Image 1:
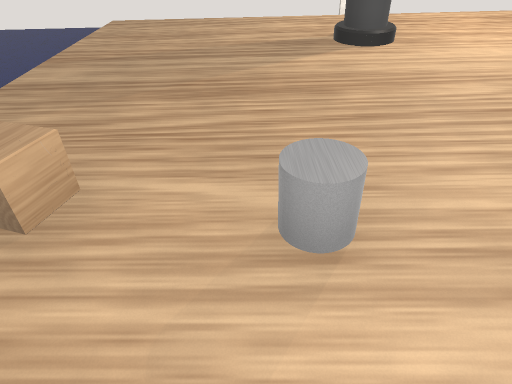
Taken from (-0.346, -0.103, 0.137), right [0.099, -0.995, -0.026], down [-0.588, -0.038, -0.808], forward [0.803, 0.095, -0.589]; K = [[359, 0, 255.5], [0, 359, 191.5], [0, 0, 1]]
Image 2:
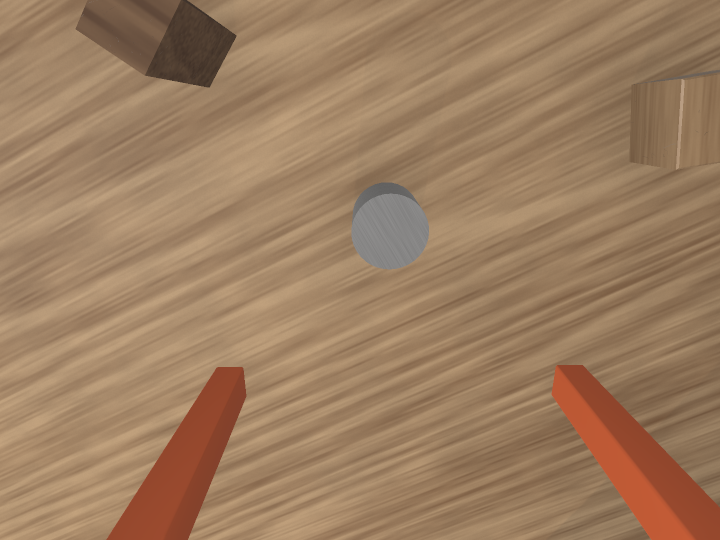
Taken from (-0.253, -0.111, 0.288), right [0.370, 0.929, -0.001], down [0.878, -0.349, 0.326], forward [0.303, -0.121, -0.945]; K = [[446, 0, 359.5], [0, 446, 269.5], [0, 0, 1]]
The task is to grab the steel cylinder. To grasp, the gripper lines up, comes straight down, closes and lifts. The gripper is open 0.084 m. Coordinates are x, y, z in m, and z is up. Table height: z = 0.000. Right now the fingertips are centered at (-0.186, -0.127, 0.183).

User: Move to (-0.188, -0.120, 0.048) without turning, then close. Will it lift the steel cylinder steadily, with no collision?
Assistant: No
